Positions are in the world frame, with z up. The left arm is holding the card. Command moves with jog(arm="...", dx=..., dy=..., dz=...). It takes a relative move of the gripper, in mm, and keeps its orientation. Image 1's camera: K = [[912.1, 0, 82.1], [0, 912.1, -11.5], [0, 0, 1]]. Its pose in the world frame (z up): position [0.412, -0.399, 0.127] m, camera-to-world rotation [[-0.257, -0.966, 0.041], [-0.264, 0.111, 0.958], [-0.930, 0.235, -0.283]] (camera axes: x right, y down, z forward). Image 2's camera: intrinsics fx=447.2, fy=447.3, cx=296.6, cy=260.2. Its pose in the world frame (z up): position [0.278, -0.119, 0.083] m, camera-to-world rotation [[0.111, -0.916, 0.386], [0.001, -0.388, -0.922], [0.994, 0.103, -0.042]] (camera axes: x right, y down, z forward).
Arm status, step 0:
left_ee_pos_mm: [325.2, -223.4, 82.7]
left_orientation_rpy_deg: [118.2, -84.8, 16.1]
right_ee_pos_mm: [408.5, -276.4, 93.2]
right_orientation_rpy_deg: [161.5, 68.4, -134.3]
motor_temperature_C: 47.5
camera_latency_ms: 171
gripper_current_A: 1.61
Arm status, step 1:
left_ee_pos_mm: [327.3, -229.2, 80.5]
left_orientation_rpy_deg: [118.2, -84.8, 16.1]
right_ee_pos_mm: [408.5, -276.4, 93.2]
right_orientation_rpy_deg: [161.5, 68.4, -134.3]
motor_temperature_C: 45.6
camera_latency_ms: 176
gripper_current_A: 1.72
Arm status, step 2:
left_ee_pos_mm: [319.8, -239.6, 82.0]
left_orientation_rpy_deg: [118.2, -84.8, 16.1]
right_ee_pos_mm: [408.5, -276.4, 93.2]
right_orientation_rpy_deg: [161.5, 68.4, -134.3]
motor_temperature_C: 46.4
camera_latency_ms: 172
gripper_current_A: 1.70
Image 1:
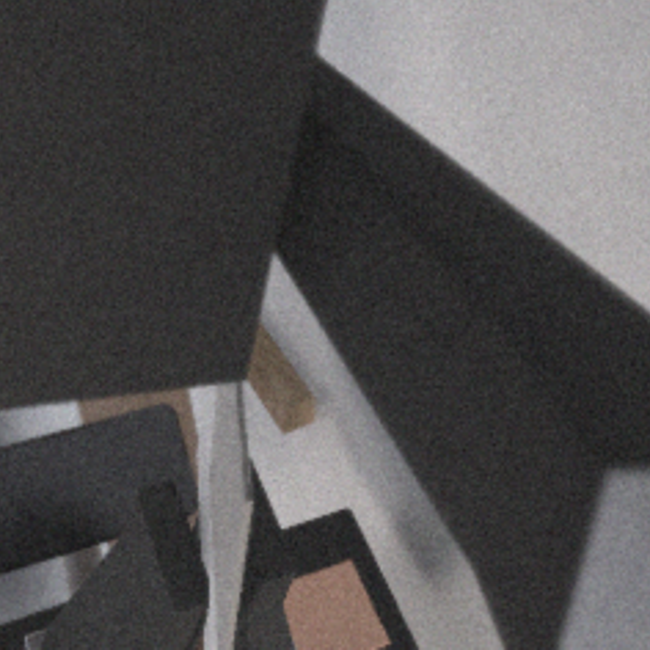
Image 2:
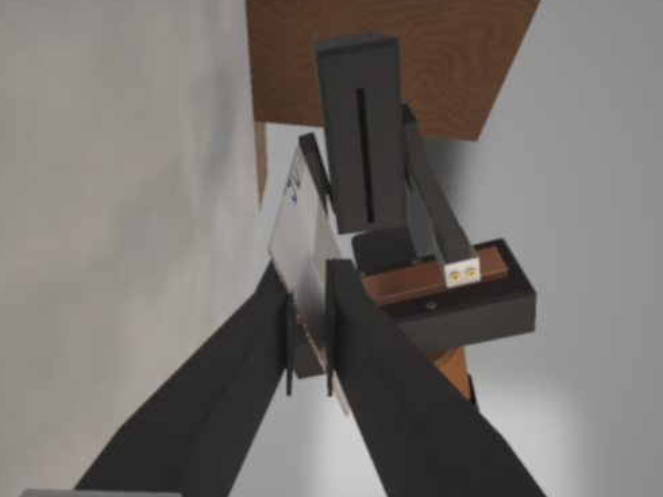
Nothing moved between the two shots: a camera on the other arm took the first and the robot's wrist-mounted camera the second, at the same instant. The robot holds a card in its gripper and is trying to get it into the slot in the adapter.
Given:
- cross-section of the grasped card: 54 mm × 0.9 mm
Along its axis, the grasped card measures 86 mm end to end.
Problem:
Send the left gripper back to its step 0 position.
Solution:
jog(arm="left", dx=5.4, dy=16.2, dz=0.7)

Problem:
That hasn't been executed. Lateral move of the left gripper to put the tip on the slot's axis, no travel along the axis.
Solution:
jog(arm="left", dx=12.3, dy=13.5, dz=16.6)
